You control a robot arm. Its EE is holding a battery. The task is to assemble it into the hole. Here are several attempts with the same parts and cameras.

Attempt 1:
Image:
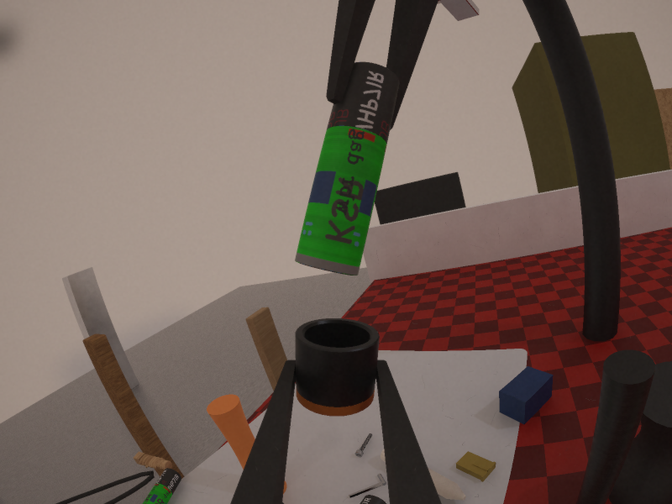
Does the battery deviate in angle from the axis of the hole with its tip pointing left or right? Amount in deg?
11 degrees left
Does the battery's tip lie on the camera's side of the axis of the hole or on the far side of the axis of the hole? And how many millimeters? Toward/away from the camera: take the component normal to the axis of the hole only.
5 mm to the far side

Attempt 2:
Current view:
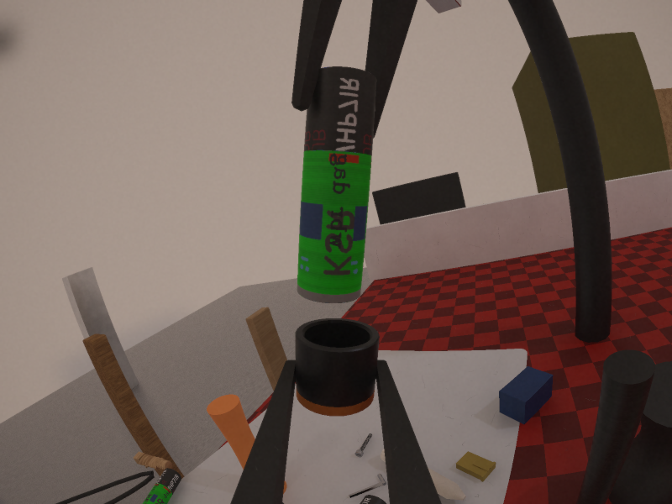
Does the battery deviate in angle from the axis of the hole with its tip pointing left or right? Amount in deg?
2 degrees left
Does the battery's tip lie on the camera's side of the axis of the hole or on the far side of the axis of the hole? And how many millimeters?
5 mm to the far side

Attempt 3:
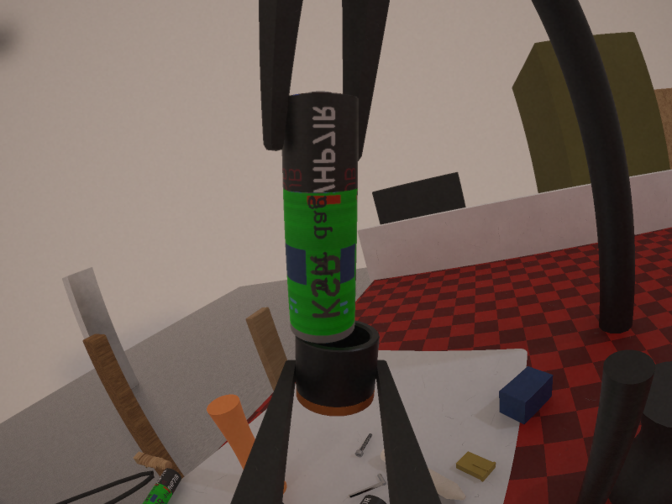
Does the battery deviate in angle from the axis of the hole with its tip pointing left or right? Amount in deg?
2 degrees right
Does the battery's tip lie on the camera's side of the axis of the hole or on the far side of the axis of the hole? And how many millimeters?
1 mm to the far side

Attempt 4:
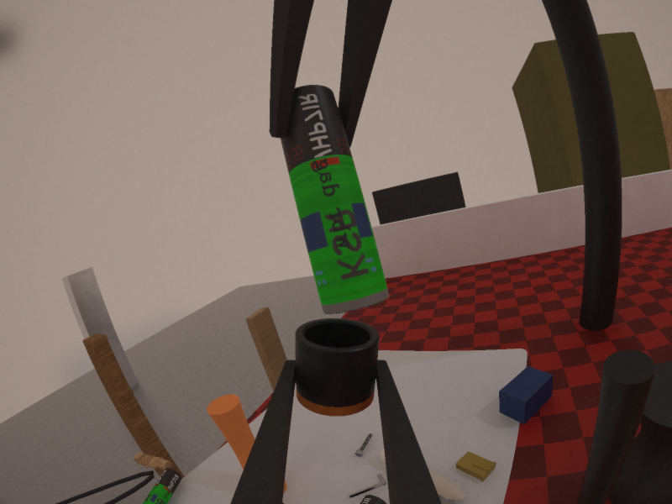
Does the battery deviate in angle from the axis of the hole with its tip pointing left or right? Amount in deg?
17 degrees right
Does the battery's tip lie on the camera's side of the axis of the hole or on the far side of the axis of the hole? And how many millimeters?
3 mm to the camera's side
